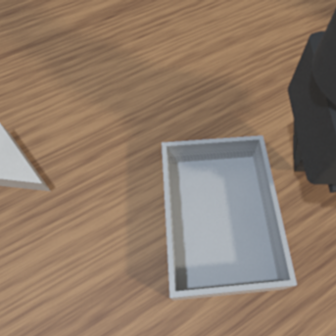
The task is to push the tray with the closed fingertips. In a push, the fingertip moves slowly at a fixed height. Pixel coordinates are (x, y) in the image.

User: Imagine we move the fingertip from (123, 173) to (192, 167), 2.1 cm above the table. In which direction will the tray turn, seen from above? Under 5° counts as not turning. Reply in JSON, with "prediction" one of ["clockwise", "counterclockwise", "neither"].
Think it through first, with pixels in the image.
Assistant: In the image, it goes mostly right.
The center of mass is at (219, 215).
The push's line passes above the center of mass.
Pushing right, above the center of mass, turns it clockwise.
Answer: {"prediction": "clockwise"}
